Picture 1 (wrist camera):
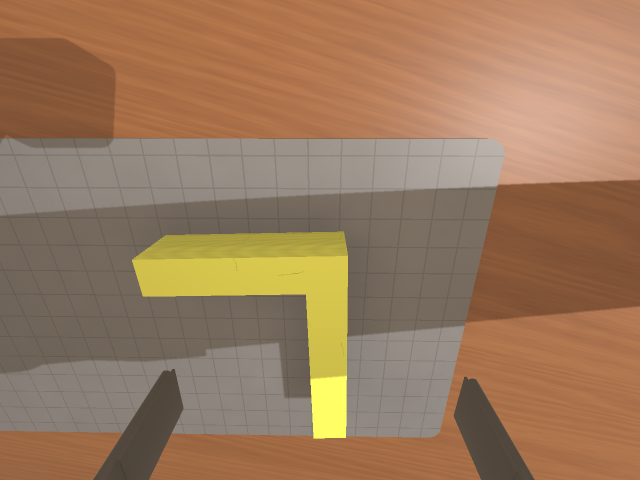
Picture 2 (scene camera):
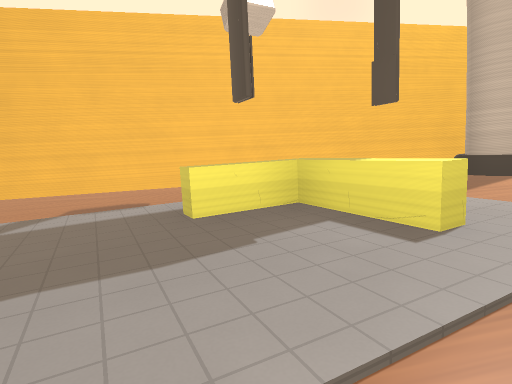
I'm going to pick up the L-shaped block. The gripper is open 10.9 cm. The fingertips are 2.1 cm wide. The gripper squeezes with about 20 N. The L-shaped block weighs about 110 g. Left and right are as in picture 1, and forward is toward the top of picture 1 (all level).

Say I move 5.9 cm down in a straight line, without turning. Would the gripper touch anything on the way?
No
